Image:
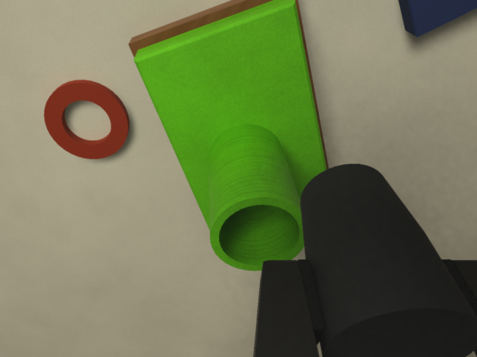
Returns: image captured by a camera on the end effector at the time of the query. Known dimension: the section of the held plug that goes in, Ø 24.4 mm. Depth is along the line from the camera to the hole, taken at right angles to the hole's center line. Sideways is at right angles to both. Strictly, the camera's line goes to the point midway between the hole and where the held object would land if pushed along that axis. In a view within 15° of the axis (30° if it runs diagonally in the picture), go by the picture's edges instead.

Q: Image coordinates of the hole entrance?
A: [259, 236]
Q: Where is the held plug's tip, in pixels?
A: [342, 196]
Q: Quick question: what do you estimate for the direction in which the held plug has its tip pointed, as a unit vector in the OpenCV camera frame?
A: [0.00, -0.68, 0.73]
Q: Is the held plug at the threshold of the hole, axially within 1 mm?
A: no
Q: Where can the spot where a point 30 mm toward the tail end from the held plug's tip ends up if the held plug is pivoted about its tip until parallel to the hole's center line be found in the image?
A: [390, 294]
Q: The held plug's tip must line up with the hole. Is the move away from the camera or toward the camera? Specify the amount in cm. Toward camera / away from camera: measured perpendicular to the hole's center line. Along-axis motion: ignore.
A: away, 1.72 cm
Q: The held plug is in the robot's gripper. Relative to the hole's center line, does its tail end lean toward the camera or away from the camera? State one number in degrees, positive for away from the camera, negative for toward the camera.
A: 6
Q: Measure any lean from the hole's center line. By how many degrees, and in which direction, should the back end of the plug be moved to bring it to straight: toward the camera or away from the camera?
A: 6°, toward the camera
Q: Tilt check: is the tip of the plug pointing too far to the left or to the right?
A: right
